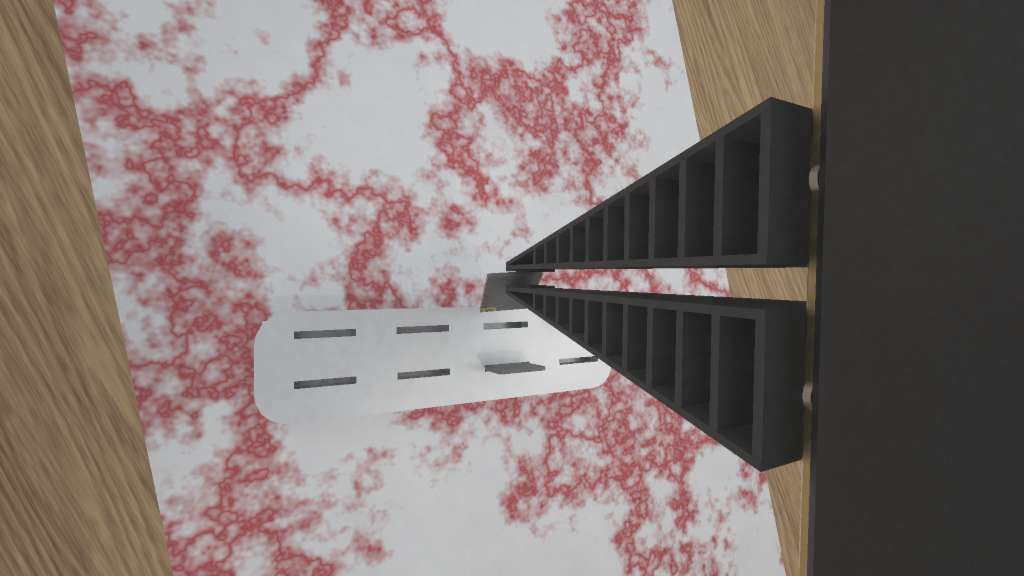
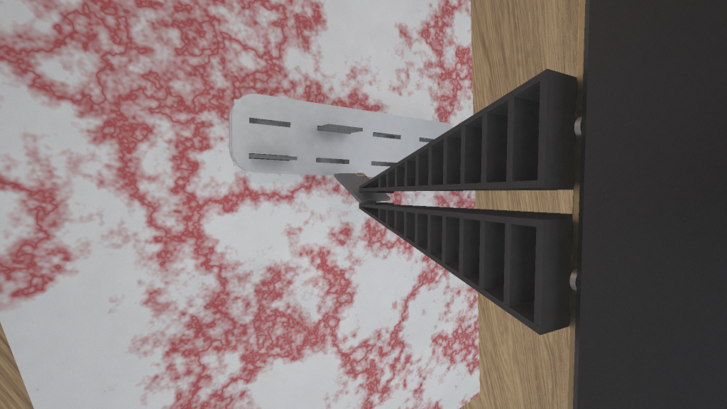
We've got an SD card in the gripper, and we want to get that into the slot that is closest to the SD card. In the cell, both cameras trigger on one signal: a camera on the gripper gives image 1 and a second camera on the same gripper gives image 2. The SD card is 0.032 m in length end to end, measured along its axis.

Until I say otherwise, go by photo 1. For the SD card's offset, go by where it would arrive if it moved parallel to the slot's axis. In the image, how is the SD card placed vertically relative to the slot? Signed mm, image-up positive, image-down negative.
+8 mm

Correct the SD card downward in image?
Yes

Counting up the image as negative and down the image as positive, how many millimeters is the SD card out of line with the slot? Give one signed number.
-8 mm

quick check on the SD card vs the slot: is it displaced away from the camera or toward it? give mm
toward the camera, 6 mm

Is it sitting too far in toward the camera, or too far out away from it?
Too far in toward the camera

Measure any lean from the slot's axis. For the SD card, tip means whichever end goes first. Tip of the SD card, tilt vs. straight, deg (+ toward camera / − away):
-12°

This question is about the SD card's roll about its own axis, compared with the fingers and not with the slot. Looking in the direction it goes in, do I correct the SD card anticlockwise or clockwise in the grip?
clockwise

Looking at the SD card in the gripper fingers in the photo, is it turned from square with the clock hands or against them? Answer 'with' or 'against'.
against

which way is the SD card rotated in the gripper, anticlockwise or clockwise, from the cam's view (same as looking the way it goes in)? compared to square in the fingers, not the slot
anticlockwise

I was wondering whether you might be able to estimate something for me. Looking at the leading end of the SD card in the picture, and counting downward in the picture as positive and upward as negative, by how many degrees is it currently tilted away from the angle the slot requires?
+26°

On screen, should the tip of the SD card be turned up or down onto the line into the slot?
up

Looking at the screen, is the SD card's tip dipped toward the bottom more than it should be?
Yes
